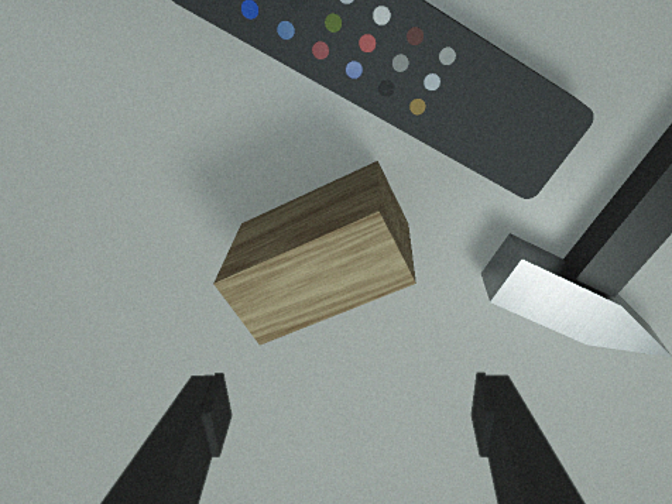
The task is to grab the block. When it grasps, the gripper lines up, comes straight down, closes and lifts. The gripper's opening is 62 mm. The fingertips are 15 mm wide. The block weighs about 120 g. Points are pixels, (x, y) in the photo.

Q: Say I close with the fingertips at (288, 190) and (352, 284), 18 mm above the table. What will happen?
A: It's held firmly, and lifts cleanly.
